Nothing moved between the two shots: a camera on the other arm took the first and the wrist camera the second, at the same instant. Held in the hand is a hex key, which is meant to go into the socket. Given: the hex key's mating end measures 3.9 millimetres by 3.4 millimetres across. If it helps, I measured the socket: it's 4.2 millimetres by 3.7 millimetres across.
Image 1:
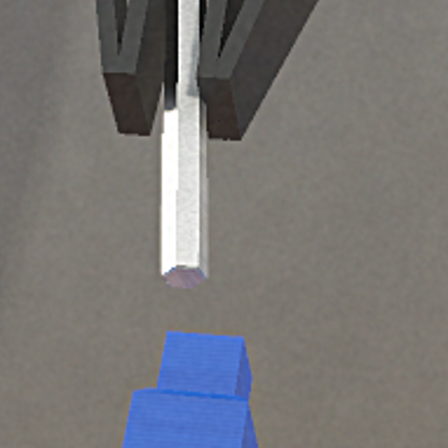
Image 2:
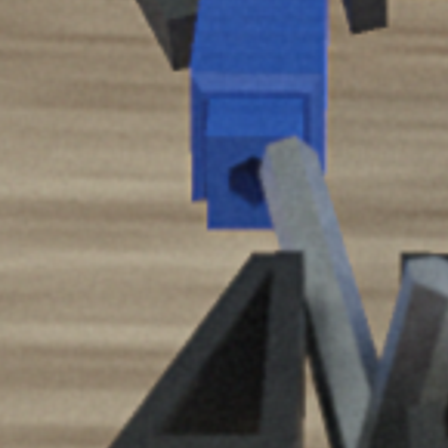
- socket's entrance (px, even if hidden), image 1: (210, 355)
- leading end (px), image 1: (184, 278)
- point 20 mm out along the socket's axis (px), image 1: (243, 163)
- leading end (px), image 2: (288, 161)
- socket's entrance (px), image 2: (253, 183)
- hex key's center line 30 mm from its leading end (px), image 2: (359, 419)
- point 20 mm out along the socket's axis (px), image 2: (240, 340)
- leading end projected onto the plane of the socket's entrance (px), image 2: (289, 127)
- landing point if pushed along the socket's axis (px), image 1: (174, 327)
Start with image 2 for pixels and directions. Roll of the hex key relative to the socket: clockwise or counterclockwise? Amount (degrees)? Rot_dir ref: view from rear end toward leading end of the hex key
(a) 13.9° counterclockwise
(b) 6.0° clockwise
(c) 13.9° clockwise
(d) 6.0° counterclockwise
c
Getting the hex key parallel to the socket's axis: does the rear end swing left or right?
left
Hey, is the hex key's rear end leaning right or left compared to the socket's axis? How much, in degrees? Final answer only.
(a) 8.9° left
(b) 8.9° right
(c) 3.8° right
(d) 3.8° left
b
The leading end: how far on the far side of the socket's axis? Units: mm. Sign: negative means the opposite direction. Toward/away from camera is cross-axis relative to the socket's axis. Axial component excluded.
-4.4
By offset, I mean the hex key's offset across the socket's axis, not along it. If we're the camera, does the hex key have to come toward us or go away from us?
away from us
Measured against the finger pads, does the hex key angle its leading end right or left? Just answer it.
left
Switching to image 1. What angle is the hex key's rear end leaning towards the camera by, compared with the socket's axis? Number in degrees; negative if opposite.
-2.4
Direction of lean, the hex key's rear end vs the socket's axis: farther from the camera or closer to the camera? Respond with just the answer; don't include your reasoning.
farther
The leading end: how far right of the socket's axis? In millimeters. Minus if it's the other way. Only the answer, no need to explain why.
-3.3
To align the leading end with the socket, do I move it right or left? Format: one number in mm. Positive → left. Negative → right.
-3.3
